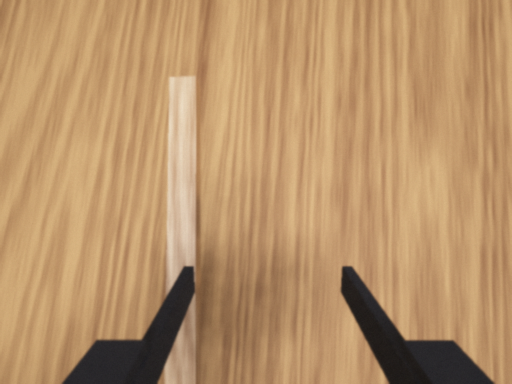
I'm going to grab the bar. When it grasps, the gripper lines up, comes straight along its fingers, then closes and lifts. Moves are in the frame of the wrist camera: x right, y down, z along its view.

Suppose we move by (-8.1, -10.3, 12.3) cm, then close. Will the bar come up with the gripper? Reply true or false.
true

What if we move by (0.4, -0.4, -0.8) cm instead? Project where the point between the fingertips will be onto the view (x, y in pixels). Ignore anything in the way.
(276, 275)

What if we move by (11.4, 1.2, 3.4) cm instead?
(444, 281)

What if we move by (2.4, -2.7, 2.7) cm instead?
(305, 221)

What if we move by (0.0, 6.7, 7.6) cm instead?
(263, 335)
